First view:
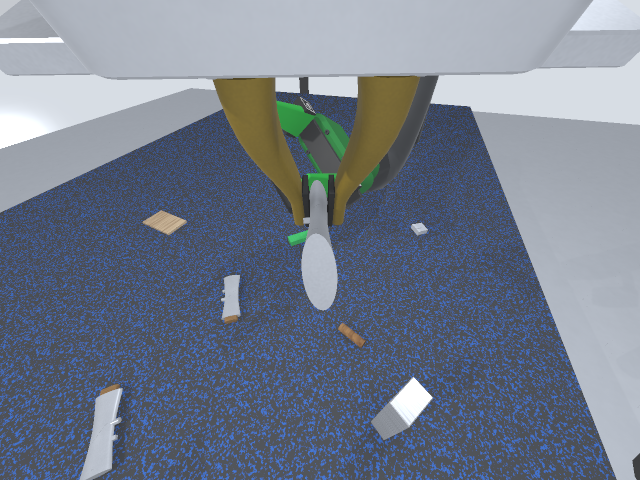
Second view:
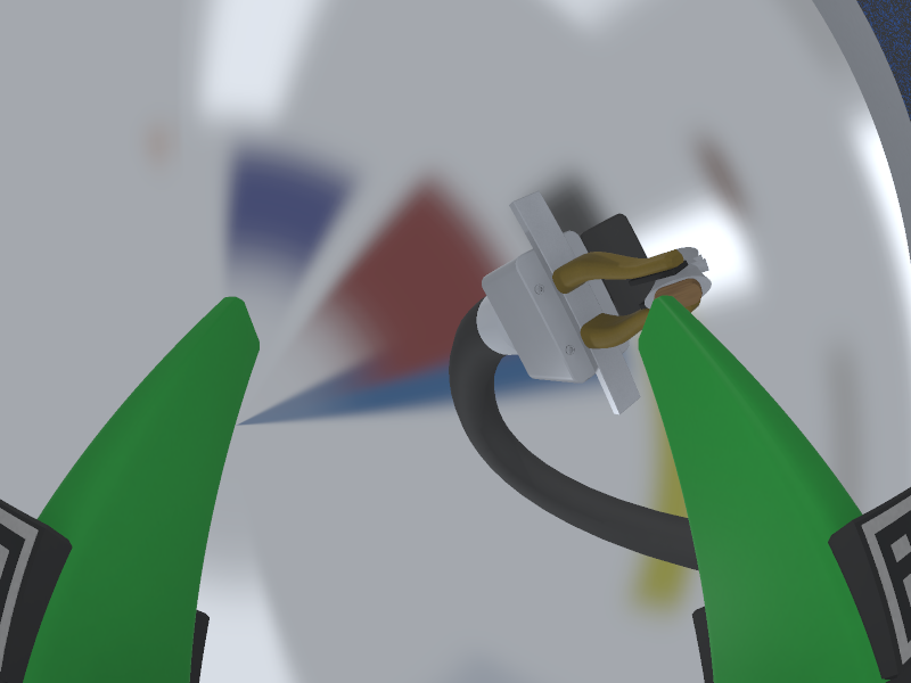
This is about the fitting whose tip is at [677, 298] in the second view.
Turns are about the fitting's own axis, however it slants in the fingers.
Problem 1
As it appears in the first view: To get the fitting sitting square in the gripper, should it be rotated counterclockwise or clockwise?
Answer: Clockwise

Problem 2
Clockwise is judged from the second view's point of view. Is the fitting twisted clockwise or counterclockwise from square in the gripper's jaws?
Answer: Clockwise

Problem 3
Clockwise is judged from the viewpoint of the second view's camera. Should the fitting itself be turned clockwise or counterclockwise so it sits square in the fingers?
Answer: Counterclockwise
